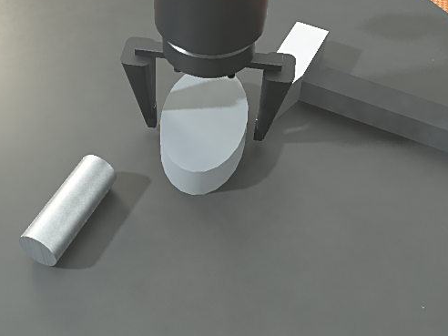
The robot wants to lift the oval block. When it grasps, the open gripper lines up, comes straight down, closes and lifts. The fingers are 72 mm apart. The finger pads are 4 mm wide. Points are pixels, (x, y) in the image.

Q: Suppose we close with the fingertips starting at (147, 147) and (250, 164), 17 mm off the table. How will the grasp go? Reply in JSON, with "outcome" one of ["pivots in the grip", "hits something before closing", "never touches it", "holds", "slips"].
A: {"outcome": "holds"}
